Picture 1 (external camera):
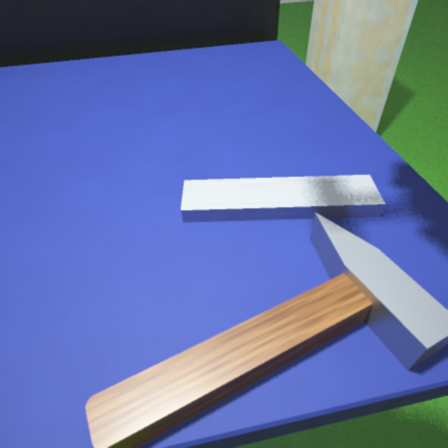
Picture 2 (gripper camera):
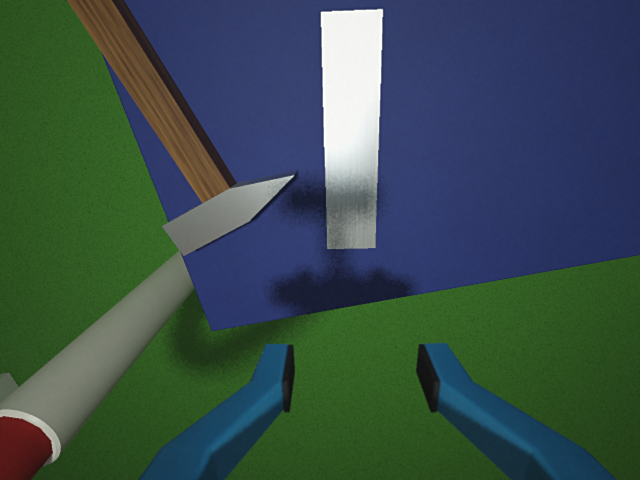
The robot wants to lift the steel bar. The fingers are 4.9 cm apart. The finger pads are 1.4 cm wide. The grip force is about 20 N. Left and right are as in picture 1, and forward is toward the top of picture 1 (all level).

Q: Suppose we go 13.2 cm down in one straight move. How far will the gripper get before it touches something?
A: All the way
